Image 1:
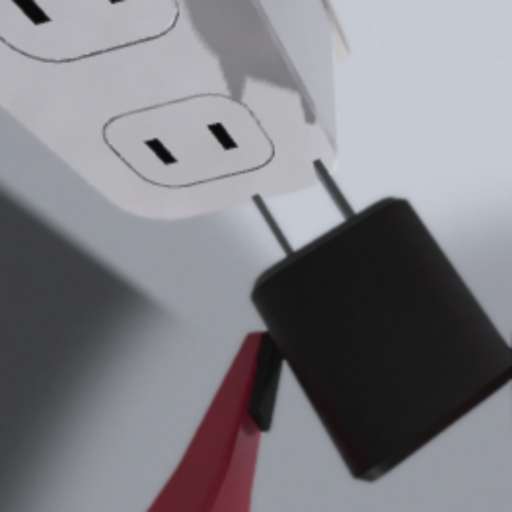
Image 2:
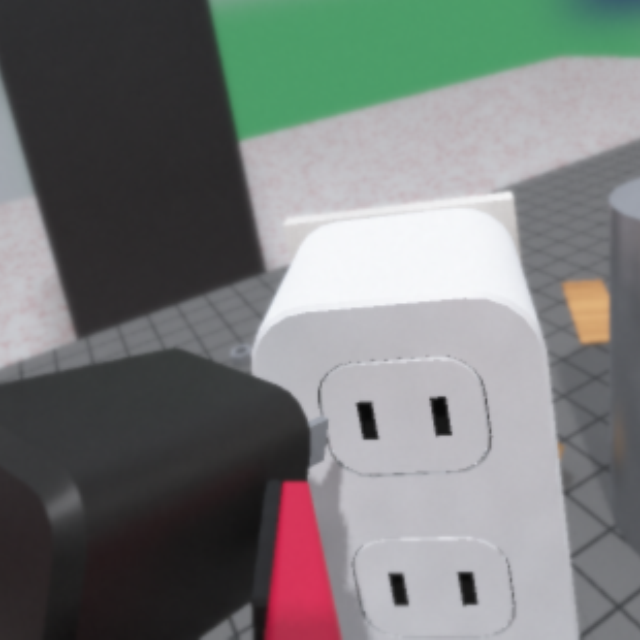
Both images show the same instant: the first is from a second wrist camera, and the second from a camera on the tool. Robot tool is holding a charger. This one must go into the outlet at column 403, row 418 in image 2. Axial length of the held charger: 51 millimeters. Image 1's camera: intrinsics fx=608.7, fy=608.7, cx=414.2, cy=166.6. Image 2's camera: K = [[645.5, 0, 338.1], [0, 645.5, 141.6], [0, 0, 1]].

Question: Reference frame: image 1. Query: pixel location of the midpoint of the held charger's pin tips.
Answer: (287, 182)
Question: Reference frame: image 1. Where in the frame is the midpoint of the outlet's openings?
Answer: (191, 144)
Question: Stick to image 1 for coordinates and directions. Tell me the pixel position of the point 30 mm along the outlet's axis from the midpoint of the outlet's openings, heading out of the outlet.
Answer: (170, 285)
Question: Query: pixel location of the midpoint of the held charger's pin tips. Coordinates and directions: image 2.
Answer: (292, 424)
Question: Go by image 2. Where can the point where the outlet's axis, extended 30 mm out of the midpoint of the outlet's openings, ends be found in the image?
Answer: (394, 572)
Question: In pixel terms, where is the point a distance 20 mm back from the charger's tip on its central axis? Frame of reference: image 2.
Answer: (200, 462)
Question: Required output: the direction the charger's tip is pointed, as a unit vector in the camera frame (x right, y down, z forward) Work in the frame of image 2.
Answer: [0.56, 0.10, 0.82]
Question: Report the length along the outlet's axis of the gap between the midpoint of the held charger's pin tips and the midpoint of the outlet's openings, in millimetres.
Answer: 8.9
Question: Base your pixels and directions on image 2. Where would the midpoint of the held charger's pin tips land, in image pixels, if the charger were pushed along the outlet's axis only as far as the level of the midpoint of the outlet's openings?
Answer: (302, 390)
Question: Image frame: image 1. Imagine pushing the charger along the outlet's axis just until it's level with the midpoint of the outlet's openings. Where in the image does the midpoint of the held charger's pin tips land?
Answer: (288, 146)
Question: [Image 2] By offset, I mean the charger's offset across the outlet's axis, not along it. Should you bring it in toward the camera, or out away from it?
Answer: Out away from it
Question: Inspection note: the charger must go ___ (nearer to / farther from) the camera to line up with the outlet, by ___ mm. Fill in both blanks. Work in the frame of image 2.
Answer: Farther from, 1.2 mm
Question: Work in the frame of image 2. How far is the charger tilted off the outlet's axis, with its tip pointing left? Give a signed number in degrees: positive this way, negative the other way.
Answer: -29
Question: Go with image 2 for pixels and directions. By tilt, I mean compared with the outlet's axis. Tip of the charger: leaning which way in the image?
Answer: Right
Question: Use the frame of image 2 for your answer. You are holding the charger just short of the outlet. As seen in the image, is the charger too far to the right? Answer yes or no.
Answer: No
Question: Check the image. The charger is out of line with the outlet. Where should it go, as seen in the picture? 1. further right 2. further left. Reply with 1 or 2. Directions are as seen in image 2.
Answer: 1
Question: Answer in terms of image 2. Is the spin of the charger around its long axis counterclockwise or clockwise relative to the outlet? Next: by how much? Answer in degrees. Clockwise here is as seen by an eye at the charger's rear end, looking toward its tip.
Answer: 10 degrees clockwise
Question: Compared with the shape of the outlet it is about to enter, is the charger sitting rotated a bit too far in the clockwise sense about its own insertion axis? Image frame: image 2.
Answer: Yes
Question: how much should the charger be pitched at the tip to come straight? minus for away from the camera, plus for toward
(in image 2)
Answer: +15°
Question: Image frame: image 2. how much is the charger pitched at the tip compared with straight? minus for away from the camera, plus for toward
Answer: -15°
